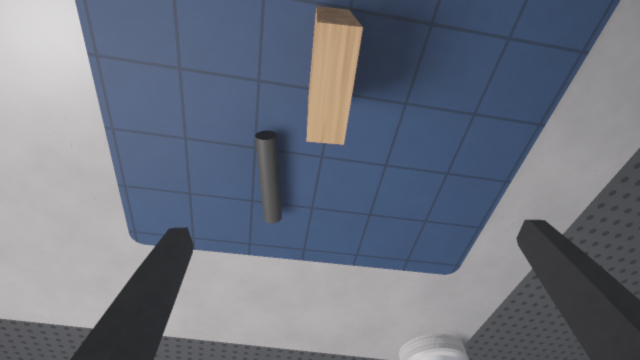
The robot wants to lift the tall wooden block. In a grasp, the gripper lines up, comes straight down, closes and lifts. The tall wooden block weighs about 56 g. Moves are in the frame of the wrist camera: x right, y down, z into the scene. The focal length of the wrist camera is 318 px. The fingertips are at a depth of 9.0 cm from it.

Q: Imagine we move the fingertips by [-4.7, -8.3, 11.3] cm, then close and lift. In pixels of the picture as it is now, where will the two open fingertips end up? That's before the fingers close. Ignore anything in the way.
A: [188, 74] and [335, 71]

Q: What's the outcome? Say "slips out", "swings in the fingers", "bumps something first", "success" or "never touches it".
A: bumps something first

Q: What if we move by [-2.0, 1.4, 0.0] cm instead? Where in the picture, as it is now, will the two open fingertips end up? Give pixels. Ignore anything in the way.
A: [118, 285] and [448, 278]

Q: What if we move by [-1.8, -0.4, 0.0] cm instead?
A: [128, 222] and [458, 215]
